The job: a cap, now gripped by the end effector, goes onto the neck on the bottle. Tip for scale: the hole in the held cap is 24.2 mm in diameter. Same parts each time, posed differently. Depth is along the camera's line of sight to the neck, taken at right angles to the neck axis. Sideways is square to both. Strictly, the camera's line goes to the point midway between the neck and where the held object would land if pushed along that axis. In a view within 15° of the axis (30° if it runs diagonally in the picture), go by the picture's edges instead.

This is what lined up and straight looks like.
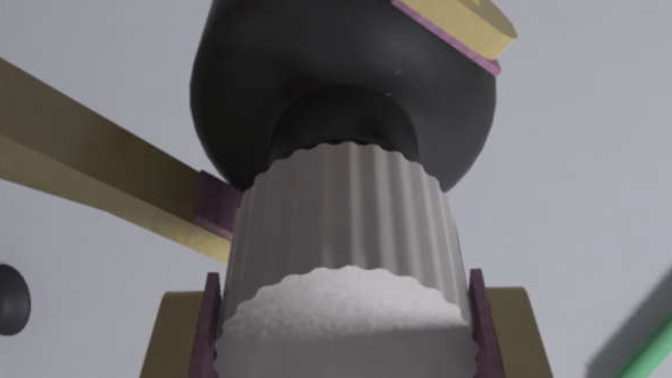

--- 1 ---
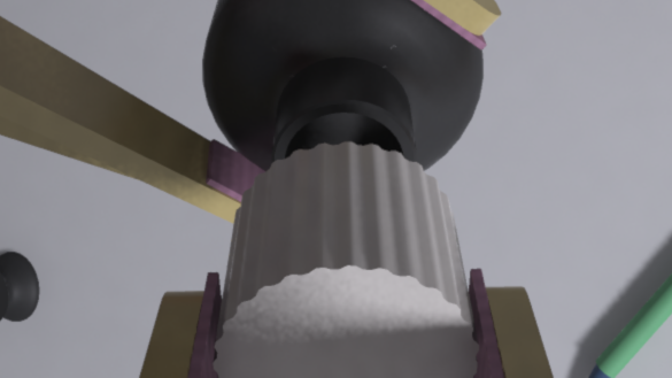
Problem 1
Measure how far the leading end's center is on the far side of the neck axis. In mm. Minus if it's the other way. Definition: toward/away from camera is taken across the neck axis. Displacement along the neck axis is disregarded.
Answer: -3

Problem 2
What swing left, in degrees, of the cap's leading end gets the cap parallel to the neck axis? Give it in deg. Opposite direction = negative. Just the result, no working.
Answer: 0

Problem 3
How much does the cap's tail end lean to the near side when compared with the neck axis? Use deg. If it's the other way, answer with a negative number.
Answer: 0

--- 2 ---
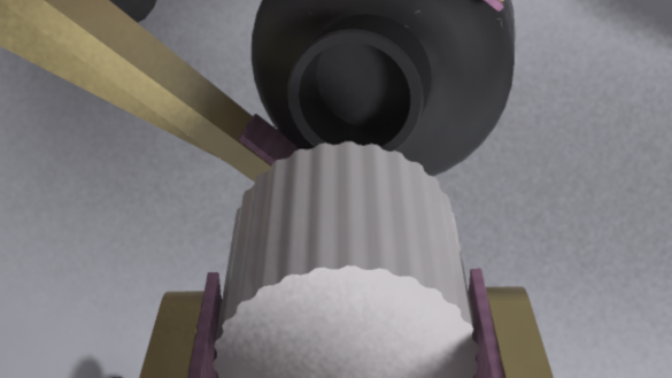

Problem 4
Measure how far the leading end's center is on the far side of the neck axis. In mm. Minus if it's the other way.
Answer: 7

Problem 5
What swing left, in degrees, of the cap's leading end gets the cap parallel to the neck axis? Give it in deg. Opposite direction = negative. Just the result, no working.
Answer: -17

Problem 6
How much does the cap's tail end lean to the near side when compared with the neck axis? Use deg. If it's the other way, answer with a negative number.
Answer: -9

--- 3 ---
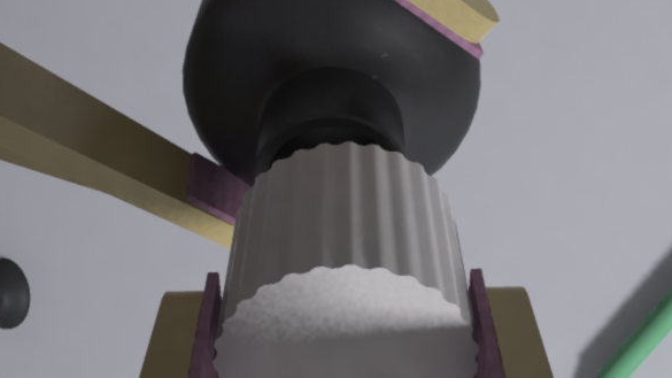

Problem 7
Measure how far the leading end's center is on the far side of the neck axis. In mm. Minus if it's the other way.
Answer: 0

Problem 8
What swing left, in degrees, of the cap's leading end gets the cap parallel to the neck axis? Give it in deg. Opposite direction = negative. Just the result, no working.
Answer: 0

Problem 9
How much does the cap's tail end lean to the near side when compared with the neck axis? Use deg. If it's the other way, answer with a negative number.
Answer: 0

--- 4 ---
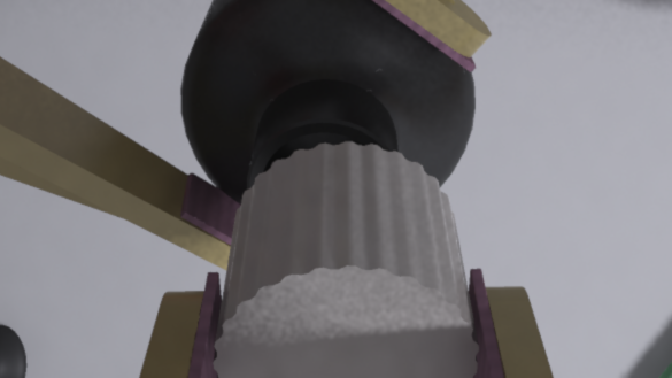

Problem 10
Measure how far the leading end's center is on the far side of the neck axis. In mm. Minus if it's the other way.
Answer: 0

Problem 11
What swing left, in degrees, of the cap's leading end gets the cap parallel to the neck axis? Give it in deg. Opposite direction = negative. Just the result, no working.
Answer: -1

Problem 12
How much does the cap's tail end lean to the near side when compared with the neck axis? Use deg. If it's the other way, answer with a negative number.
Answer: -6

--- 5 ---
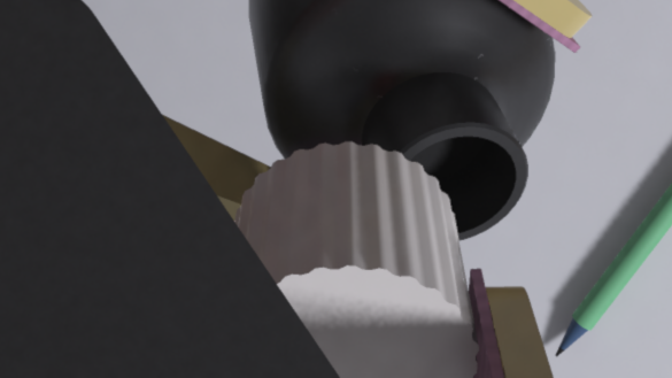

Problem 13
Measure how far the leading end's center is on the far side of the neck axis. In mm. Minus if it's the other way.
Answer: -6

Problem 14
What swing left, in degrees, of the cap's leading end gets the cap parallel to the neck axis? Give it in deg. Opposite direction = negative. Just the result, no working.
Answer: 8

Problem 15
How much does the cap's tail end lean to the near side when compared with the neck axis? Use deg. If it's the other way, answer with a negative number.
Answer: 6

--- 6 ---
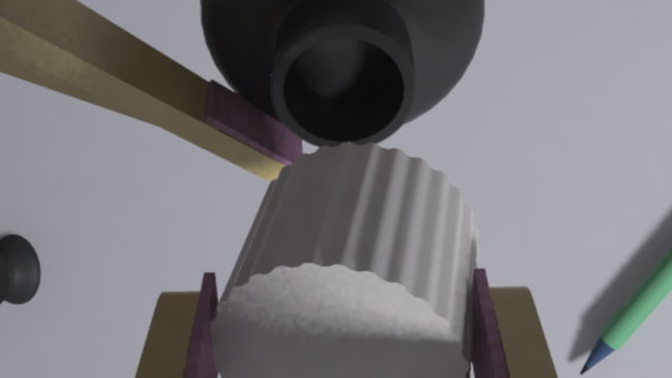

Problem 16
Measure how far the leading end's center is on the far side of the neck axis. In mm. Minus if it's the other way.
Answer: 8

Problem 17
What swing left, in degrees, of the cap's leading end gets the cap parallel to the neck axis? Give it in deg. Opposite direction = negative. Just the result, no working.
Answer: 11

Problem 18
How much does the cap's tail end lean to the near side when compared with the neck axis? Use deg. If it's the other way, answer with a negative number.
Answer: 0

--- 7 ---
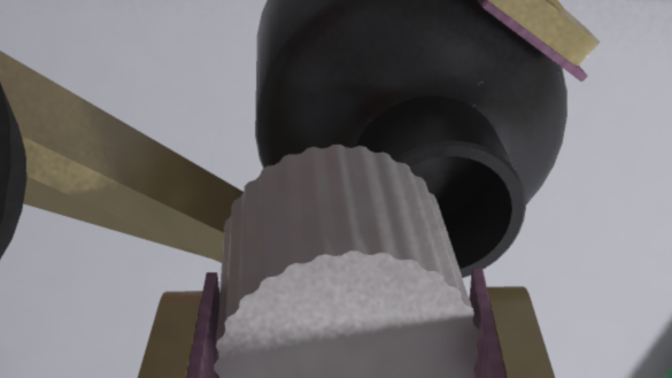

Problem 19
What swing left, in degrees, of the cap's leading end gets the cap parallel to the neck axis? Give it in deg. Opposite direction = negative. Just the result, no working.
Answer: 0

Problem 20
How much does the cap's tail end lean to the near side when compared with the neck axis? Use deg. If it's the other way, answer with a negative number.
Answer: 0
